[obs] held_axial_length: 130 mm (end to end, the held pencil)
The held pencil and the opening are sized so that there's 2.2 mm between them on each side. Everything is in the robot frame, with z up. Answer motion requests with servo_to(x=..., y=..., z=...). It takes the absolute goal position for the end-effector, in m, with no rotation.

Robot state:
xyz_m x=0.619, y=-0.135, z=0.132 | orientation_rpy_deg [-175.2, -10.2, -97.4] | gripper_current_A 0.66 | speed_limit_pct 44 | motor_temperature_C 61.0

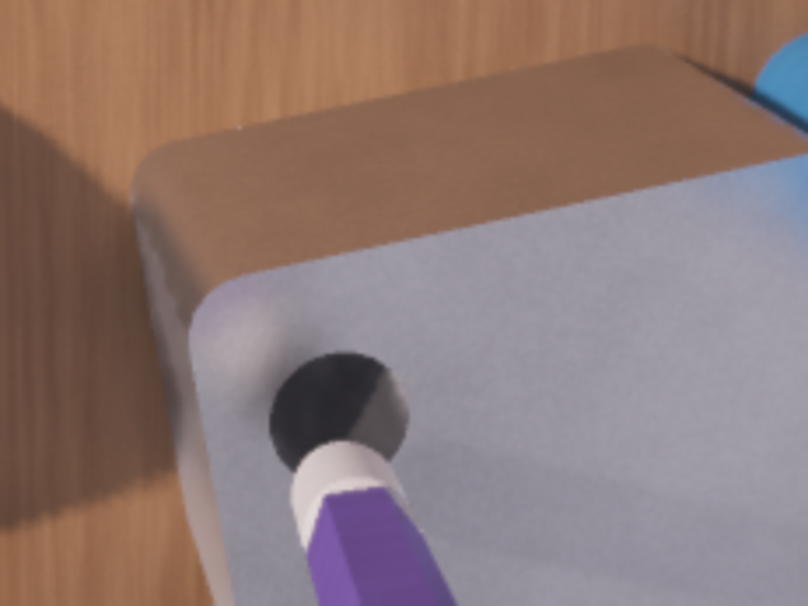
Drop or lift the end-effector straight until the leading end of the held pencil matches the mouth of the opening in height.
servo_to(x=0.619, y=-0.135, z=0.123)

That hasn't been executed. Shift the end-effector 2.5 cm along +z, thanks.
servo_to(x=0.619, y=-0.135, z=0.157)
